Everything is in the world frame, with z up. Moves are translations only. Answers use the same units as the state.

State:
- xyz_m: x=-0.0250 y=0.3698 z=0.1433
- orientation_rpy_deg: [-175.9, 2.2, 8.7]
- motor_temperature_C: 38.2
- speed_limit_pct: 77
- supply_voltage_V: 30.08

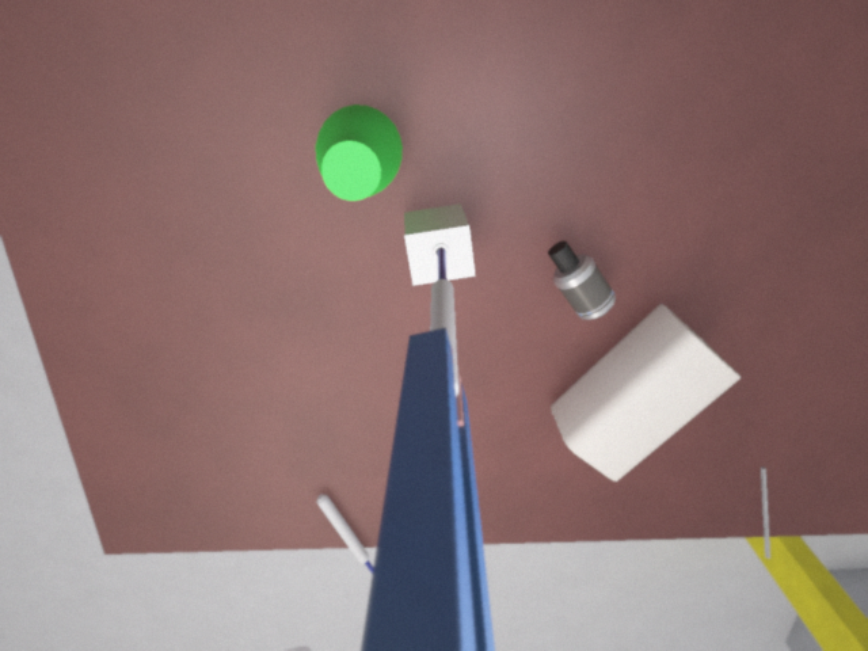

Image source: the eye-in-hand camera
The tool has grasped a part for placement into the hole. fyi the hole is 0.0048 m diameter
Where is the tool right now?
x=-0.0250 y=0.3698 z=0.1433
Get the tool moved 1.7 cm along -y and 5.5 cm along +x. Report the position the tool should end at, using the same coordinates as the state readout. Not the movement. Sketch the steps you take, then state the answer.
Now at x=-0.0250 y=0.3698 z=0.1433
Move by x=0.0550 y=-0.0170 z=0.0000
x: -0.0250 + 0.0550 = 0.0300
y: 0.3698 - 0.0170 = 0.3528
z: 0.1433 + 0.0000 = 0.1433
Answer: x=0.0300 y=0.3528 z=0.1433
